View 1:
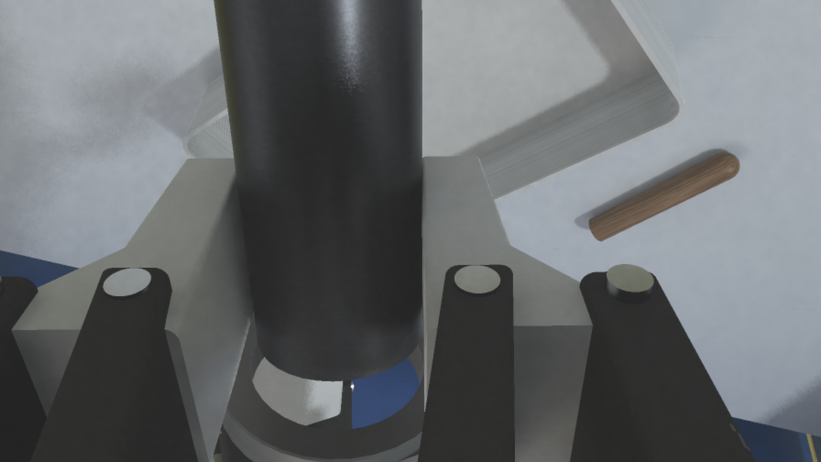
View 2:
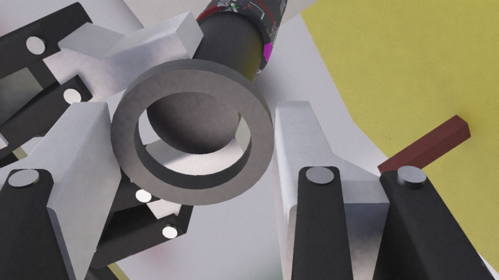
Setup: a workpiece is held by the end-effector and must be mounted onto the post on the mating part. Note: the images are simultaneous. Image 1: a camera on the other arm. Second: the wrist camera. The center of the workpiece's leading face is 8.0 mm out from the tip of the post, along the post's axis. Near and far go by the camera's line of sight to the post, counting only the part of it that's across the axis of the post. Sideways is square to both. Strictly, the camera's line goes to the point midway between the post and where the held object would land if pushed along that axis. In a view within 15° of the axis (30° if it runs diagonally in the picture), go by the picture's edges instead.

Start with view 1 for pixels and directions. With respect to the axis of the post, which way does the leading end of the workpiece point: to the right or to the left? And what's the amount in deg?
right, 4 deg
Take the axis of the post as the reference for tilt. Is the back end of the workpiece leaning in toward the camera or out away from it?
away
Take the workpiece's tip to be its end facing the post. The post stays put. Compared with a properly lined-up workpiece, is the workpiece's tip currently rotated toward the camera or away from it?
The tip is rotated 9° toward the camera.
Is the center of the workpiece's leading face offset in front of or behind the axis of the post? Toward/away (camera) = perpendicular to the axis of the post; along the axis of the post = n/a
behind
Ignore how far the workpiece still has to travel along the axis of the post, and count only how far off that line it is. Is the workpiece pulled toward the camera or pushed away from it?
pushed
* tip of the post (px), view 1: (340, 328)
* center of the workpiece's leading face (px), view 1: (337, 360)
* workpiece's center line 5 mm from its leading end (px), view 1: (336, 381)
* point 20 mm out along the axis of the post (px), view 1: (347, 430)
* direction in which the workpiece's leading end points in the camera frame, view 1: [0.09, -0.80, -0.59]
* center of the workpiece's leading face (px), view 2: (195, 130)
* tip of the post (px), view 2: (191, 115)
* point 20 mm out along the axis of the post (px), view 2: (168, 158)
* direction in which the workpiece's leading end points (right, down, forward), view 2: [-0.02, -0.55, 0.84]
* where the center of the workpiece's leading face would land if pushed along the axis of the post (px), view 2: (203, 115)
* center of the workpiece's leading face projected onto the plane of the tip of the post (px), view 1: (334, 318)
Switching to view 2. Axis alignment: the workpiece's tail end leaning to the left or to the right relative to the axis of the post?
right
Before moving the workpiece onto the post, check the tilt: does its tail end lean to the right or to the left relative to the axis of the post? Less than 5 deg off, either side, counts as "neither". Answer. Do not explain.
right
